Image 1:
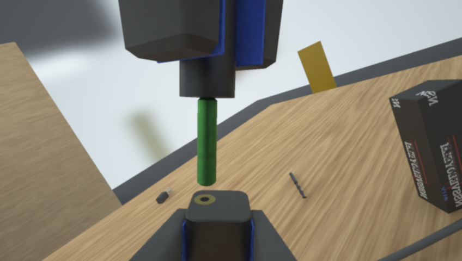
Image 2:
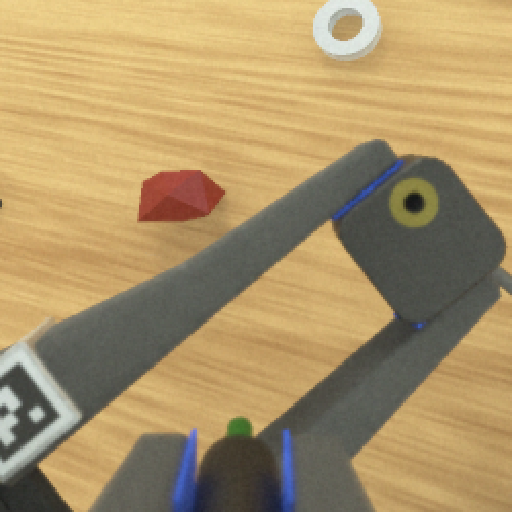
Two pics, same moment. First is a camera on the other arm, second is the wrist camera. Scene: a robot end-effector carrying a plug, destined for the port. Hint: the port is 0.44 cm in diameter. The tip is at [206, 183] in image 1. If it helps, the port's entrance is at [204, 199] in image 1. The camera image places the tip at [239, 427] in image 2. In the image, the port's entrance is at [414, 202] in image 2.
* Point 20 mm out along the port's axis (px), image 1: [205, 156]
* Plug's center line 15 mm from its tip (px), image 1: [207, 112]
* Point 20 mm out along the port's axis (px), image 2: [436, 213]
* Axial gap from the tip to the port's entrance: 28 mm
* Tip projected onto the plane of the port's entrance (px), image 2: [245, 373]
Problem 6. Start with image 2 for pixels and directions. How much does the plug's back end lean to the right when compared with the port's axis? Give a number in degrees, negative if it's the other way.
+1
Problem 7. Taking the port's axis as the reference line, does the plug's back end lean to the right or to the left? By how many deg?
1° right
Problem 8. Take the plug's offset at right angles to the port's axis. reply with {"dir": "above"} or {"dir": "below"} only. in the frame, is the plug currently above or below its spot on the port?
{"dir": "below"}
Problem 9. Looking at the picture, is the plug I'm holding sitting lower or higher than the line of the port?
lower
